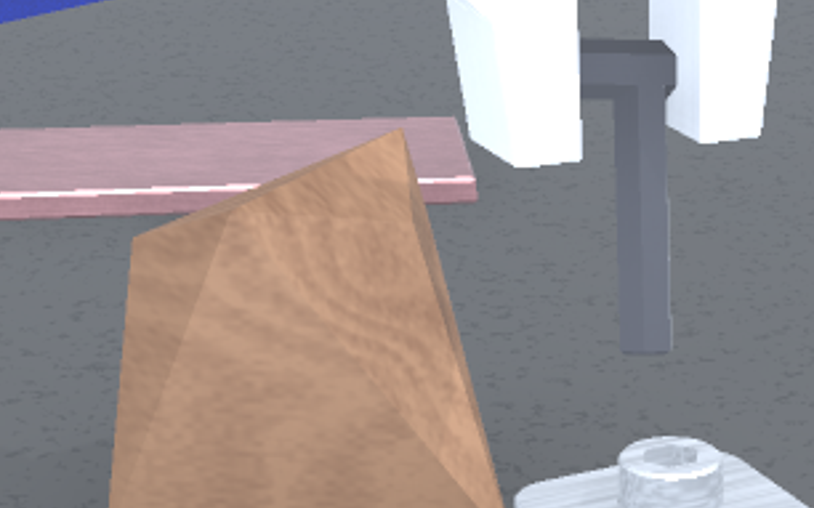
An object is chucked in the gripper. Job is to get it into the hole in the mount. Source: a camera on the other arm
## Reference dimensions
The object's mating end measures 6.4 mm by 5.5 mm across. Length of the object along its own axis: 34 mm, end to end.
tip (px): (646, 353)
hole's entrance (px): (670, 455)
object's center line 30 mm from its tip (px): (639, 75)
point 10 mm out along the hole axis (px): (669, 370)
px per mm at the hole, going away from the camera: 3.6
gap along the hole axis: 9 mm
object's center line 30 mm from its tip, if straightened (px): (642, 84)
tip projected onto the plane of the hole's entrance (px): (647, 429)
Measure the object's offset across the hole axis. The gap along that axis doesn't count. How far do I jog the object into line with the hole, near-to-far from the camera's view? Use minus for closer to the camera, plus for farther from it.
-8 mm
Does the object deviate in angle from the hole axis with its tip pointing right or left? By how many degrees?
right, 1 deg
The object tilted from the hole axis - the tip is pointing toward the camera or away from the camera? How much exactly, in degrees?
toward, 16 deg
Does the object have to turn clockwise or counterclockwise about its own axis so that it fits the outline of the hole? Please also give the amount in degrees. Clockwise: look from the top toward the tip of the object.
counterclockwise, 1 deg
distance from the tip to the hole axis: 8 mm
